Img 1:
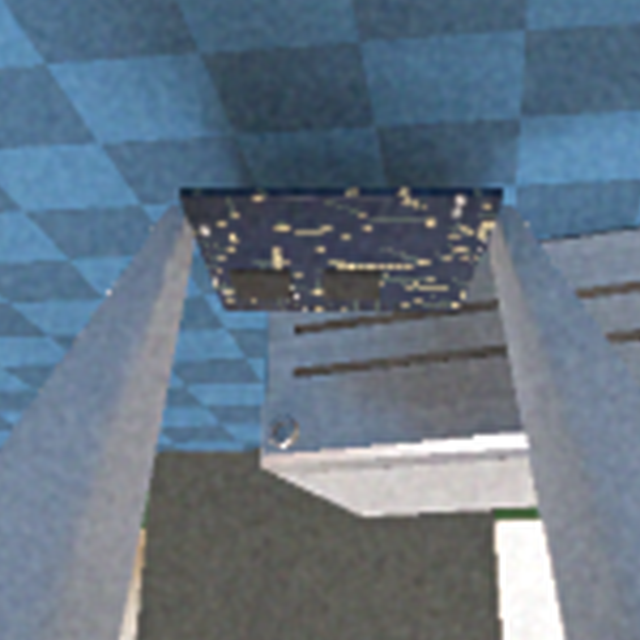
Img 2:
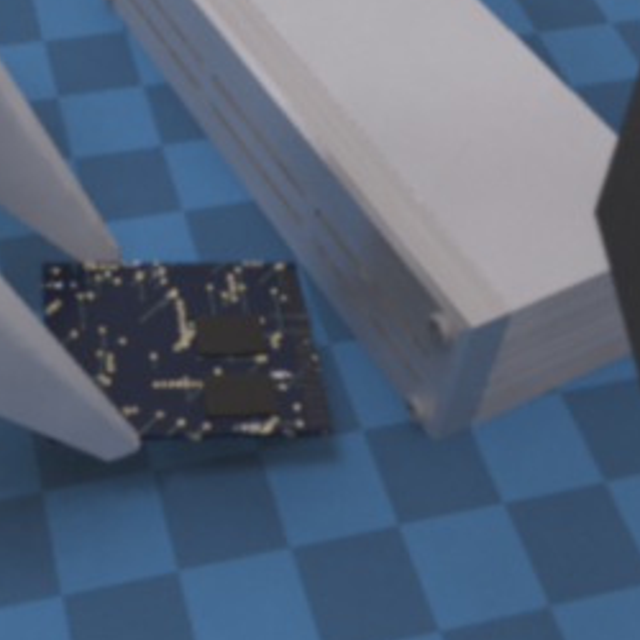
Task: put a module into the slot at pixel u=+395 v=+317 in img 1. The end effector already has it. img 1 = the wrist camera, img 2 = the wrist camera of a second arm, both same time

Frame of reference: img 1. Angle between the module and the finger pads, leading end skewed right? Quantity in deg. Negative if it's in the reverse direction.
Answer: 0

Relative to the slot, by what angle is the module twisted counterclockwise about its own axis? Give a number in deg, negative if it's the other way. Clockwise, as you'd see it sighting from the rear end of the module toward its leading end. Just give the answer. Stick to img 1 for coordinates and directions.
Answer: -1

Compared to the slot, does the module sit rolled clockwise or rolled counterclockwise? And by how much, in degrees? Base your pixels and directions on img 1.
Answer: Clockwise, 1°

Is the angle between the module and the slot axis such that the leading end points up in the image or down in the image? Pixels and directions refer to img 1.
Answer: Up

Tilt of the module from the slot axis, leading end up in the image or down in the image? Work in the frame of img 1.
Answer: Up

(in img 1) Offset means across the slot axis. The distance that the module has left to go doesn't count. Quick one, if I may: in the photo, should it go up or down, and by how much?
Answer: Up, 3 mm

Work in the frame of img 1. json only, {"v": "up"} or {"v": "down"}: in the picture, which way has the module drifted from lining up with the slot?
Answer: {"v": "down"}

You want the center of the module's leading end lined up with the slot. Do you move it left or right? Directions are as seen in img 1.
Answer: Right

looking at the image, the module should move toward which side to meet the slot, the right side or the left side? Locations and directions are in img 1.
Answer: the right side

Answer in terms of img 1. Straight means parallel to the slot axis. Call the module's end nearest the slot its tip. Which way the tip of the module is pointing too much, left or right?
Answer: It points too much to the left.
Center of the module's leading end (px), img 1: (341, 306)
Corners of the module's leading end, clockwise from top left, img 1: (225, 301), (457, 301), (457, 310), (225, 310)
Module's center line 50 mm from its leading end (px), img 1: (341, 199)
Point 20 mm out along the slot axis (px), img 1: (358, 278)
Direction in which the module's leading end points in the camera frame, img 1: [0.00, 0.40, 0.92]
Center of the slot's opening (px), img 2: (364, 308)
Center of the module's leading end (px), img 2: (312, 344)
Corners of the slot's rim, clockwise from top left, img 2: (312, 235), (422, 380), (420, 386), (311, 241)
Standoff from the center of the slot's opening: 1.6 cm
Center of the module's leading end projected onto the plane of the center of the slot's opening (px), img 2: (379, 316)
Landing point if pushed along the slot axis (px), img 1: (371, 334)

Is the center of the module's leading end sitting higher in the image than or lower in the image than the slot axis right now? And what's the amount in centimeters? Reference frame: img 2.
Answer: Lower, 0.3 cm
